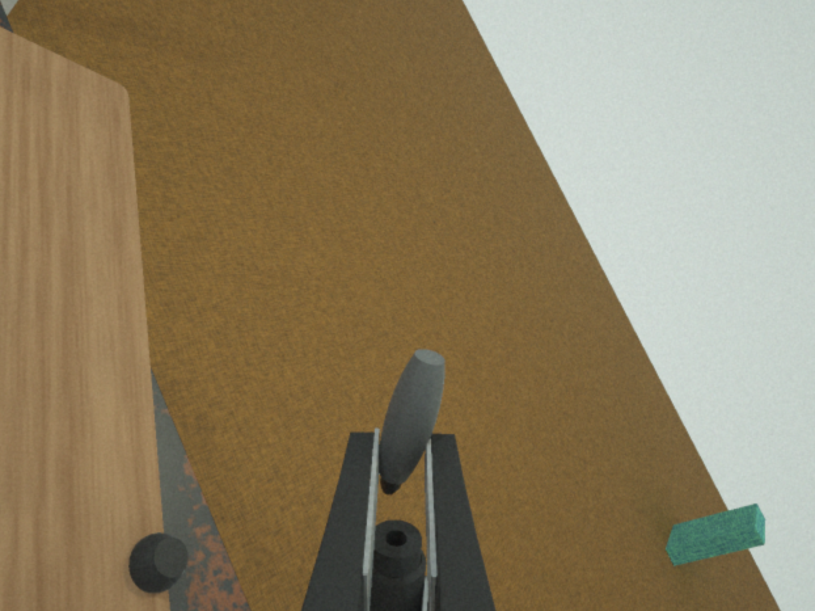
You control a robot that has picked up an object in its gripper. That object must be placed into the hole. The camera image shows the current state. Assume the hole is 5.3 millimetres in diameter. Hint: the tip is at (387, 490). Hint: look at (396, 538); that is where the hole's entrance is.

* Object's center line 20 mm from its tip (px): (410, 418)
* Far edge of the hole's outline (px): (396, 530)
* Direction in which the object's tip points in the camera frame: [-0.25, 0.90, 0.36]
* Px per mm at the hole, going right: 4.2
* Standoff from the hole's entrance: 13.8 mm
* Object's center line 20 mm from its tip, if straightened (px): (392, 416)
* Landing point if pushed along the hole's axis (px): (384, 537)
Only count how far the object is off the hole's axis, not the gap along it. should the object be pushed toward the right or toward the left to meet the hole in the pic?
toward the right
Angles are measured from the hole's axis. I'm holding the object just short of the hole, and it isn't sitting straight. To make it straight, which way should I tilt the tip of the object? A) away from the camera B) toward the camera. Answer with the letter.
A
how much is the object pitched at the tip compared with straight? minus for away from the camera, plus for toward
+2°
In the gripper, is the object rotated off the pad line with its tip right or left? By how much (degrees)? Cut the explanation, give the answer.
14° left
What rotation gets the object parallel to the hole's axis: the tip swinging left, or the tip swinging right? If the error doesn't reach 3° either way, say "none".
Right
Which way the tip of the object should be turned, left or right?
It should be turned to the right.
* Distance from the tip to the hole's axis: 2.7 mm
